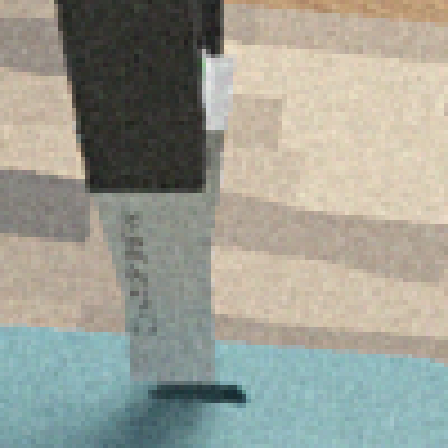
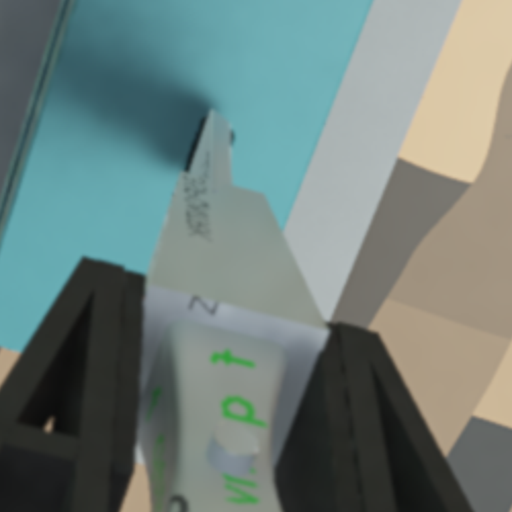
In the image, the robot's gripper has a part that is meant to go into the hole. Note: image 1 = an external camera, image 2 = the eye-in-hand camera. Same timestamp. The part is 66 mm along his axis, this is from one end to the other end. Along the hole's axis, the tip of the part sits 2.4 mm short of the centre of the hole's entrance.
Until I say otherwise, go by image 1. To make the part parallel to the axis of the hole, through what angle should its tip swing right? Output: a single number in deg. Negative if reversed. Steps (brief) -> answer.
Tip at [174, 376]
20 mm back along its center line: [165, 243]
If it were straight, that would be at [179, 242]
The difference has a component of 13.6 px left
At about 8.38 px/mm, that's 13.6 / 8.38 = 1.6 mm
Its back end leans asin(1.6 / 20) = 5° that way, so its tip points right
Final answer: -5
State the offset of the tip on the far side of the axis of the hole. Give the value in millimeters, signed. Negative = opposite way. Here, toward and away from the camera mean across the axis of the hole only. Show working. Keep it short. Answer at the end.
Image 1: tip at [174, 376], hole at [200, 390]
Image 2: tip at [207, 152], hole at [205, 164]
Let g be the gap along the axis, d the offset away from image 1's camera, and s the offset to the right in image 1
s ≈ -3.2 mm
In image 1 it looks 1.7 mm out along the axis: 0.8 g + 0.6 d = 1.7
In image 2 it looks 0.3 mm across the axis (right is positive): 0.97 d - 0.23 s = 0.3
Solving: g = 2.5 mm, d = -0.4 mm
Final answer: -0.4
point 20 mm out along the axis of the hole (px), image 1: [205, 257]
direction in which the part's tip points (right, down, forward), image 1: [0.11, 0.82, 0.57]
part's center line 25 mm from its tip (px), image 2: [208, 282]
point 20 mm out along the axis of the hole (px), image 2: [205, 279]
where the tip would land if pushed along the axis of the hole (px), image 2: [207, 139]
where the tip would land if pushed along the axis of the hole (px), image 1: [174, 391]
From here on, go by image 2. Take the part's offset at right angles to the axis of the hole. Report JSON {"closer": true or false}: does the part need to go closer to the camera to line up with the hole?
{"closer": false}
